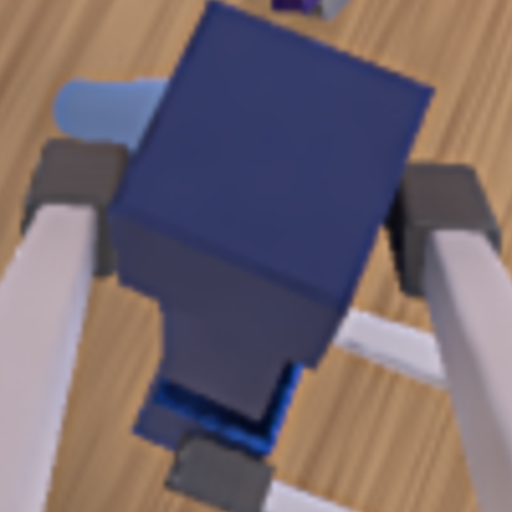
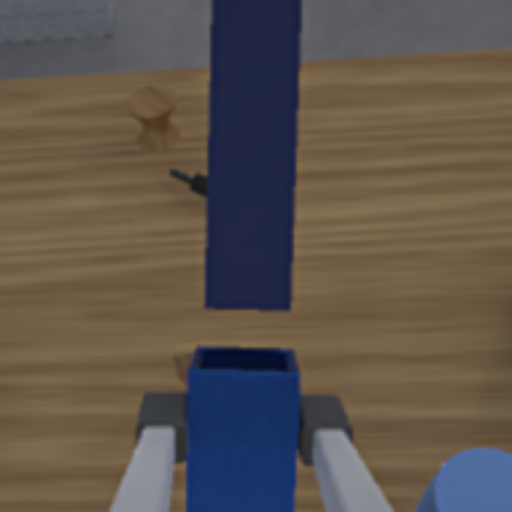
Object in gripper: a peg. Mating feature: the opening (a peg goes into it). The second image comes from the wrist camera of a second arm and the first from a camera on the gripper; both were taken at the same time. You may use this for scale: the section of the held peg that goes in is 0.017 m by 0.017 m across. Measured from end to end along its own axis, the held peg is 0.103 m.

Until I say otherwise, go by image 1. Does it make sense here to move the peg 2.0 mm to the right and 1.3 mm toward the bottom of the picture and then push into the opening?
No. Tilt the peg's back end 5° to the right and 2° toward the bottom of the picture, pivoting on its tip. Then make that move, and guide it straight in.

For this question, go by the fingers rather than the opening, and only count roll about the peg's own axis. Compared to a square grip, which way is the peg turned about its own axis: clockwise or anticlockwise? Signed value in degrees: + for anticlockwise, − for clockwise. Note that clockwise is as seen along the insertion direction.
-20

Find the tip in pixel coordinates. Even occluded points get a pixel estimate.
(231, 349)

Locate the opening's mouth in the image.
(235, 367)

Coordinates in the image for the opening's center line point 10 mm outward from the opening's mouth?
(244, 358)

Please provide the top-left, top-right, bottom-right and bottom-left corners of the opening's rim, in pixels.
(207, 297), (302, 339), (264, 439), (167, 395)

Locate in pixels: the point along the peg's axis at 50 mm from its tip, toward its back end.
(247, 277)

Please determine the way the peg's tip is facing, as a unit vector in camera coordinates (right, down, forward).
[-0.02, 0.42, 0.91]

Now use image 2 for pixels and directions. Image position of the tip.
(248, 307)

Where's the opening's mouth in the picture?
(244, 358)

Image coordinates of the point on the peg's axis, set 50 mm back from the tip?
(255, 57)

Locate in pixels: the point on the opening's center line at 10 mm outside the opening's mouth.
(246, 310)

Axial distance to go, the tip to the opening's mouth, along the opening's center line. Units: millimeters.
10.2 mm

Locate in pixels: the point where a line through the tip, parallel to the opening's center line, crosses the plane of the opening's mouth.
(246, 355)

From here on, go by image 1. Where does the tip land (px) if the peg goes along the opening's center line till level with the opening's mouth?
(223, 358)
